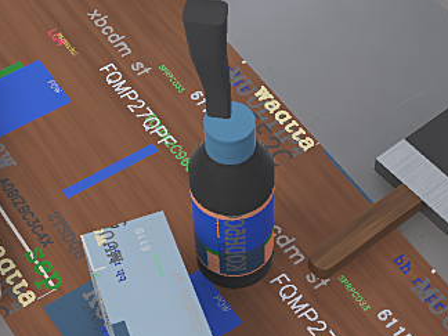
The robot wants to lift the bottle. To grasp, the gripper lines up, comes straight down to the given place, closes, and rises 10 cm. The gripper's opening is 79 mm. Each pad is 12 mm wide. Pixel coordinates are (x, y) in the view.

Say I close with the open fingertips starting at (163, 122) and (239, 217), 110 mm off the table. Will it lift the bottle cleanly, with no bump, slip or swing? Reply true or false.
false
